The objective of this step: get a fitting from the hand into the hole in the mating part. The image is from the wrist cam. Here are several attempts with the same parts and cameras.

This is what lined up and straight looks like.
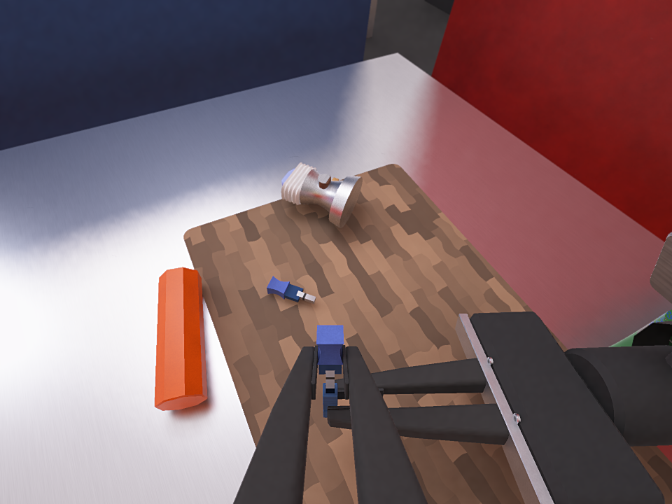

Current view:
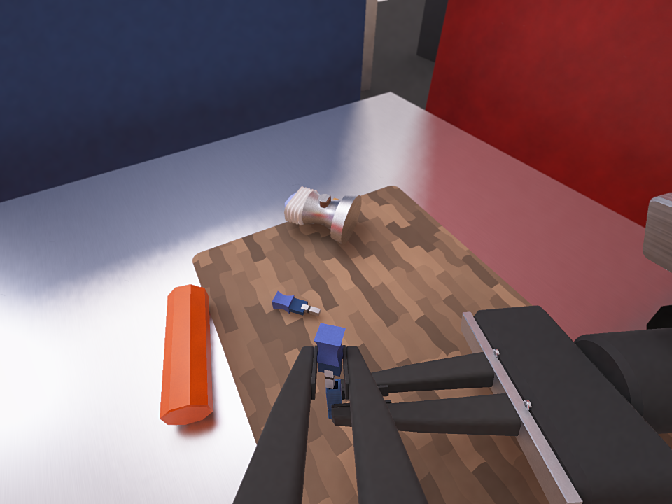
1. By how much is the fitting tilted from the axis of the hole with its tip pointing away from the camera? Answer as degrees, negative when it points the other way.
+8
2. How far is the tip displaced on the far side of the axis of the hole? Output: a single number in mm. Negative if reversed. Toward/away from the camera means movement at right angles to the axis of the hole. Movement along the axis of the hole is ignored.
+0.1
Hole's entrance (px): [333, 385]

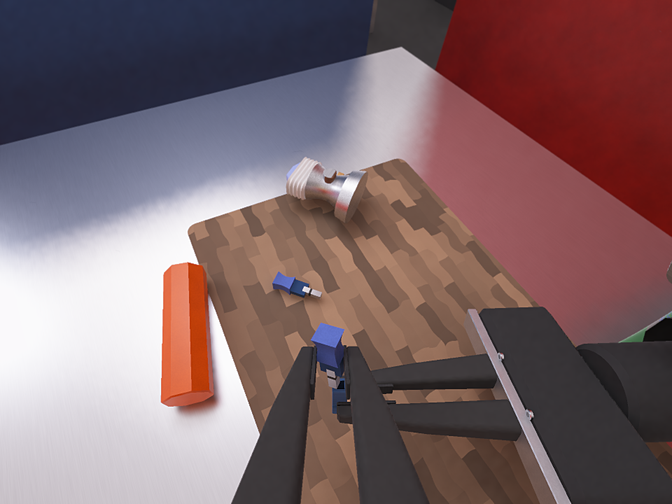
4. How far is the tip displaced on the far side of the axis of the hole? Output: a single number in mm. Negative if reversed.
0.0
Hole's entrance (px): [339, 384]

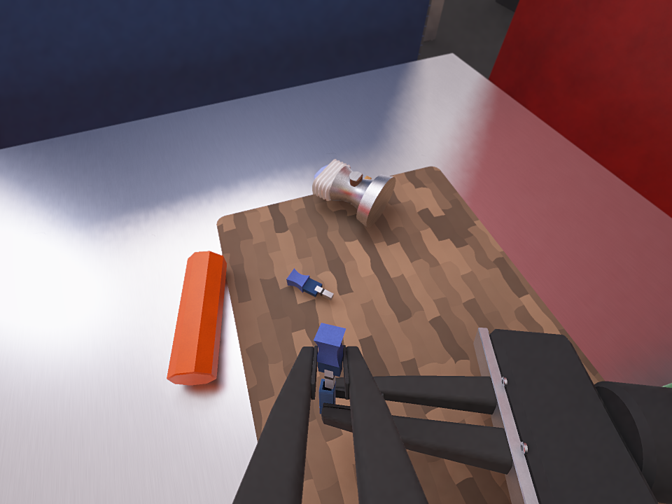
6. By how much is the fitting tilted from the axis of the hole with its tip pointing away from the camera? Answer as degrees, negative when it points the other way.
0
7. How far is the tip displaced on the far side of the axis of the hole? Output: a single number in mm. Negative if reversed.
+0.6
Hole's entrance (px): [327, 385]

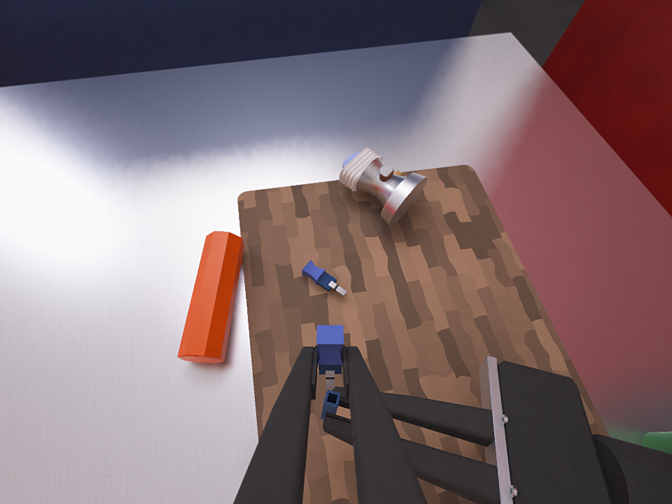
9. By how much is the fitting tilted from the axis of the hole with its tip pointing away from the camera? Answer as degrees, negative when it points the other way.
-6
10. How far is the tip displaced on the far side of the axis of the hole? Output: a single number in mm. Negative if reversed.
+2.6
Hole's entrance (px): [332, 398]

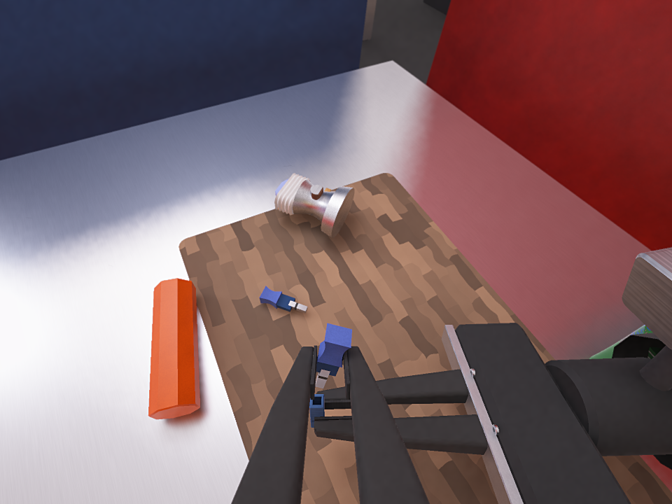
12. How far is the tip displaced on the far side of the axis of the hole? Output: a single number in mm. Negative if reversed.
-0.1
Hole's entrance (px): [316, 400]
